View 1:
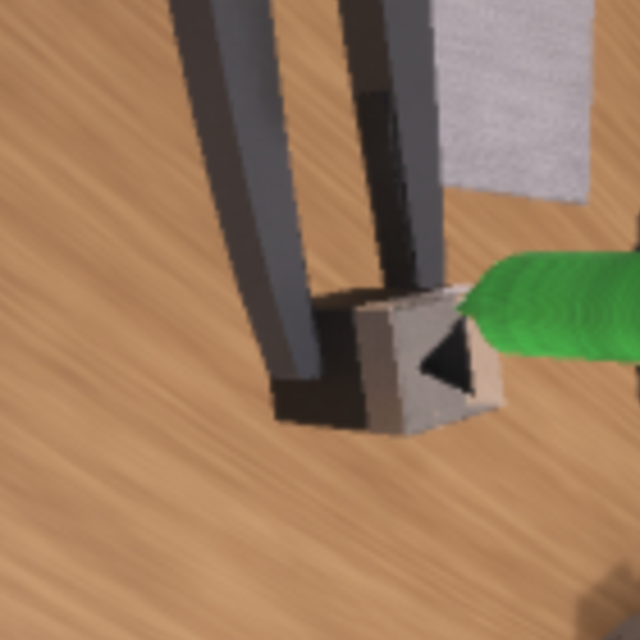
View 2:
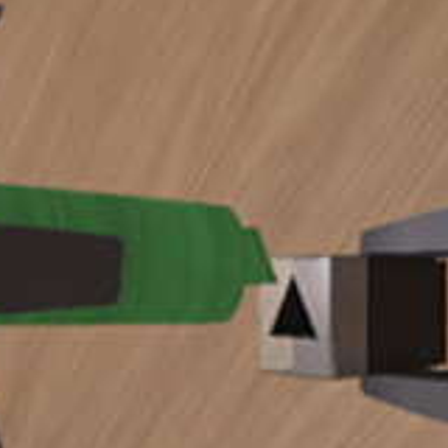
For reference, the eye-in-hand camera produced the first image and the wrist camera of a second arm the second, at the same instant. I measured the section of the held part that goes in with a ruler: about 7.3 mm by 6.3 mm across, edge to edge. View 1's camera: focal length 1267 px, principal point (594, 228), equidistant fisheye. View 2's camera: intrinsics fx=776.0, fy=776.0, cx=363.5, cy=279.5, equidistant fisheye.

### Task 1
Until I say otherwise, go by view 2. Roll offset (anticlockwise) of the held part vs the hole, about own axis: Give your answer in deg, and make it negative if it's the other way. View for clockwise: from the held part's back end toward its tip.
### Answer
+1
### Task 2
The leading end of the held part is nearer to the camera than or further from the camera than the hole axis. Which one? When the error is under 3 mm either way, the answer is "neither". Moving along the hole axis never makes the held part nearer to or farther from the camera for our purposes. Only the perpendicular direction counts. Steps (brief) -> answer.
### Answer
View 2: tip at (258, 265), hole at (292, 316)
View 1: tip at (482, 302), hole at (452, 359)
Let g be the gap along the axis, d the offset away from view 2's camera, and s the offset downward in view 2
s ≈ -6.0 mm
In view 2 it looks 3.5 mm out along the axis: 0.74 g + 0.68 d + 0.03 s = 3.5
In view 1 it looks -5.8 mm across the axis (down is positive): 0.97 d - 0.25 s = -5.8
Solving: g = 11.9 mm, d = -7.5 mm
=> nearer
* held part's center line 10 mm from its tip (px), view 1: (558, 304)
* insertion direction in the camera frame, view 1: [-0.77, 0.04, 0.64]
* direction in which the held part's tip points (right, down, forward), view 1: [-0.76, 0.01, 0.65]
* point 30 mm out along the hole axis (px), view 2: (78, 325)
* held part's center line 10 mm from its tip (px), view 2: (182, 262)
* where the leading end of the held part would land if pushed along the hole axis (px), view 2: (333, 267)
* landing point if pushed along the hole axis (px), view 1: (402, 301)
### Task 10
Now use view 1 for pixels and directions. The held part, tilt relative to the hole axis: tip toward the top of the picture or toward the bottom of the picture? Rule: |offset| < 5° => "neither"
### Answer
neither
